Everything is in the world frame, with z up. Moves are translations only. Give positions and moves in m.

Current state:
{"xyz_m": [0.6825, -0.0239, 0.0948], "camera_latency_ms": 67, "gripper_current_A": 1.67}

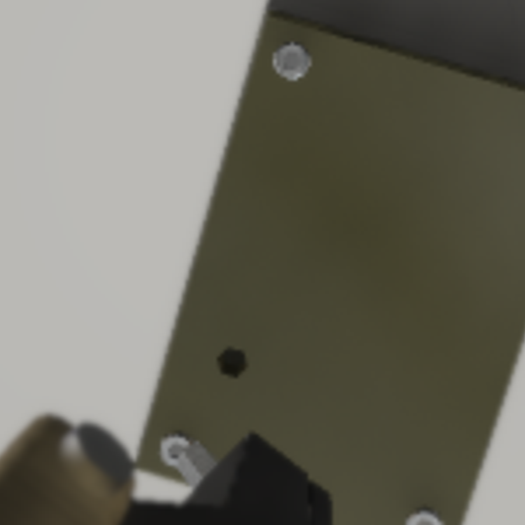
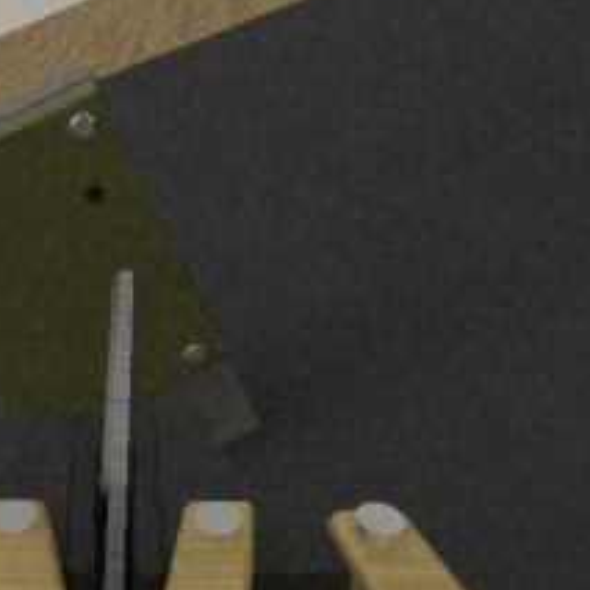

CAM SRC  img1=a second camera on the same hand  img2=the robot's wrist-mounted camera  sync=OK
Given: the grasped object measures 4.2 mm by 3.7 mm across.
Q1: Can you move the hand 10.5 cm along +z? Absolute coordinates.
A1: [0.6825, -0.0239, 0.1998]
